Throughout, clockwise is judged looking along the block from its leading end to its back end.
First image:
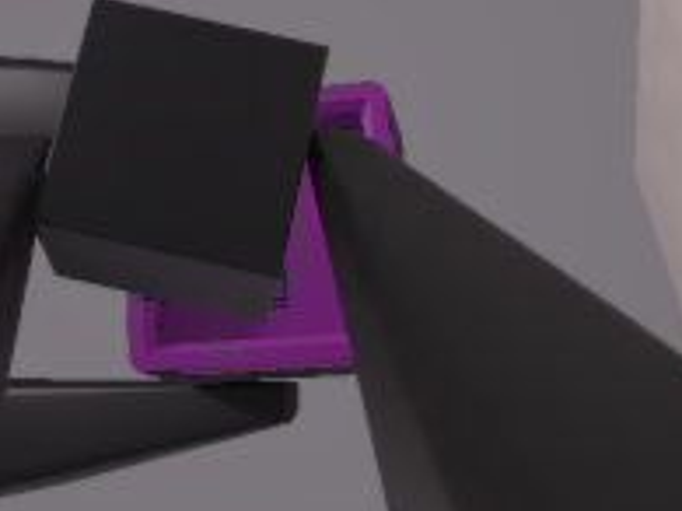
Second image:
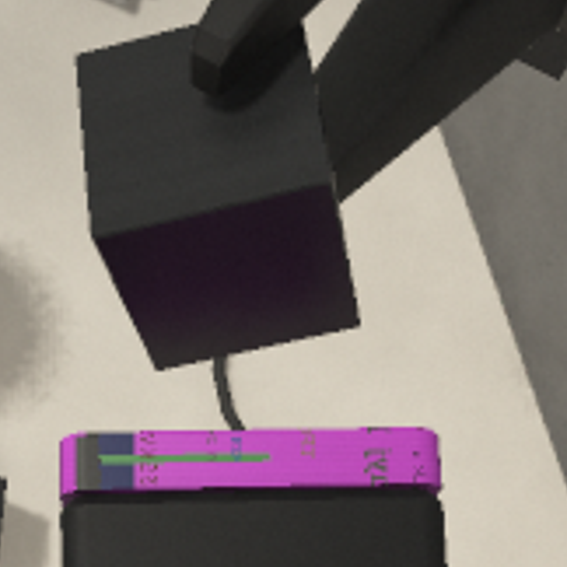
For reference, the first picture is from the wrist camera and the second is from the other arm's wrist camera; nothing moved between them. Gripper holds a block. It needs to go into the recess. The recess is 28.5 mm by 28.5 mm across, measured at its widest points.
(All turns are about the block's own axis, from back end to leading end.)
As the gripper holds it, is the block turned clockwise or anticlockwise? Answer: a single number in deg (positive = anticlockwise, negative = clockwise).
14
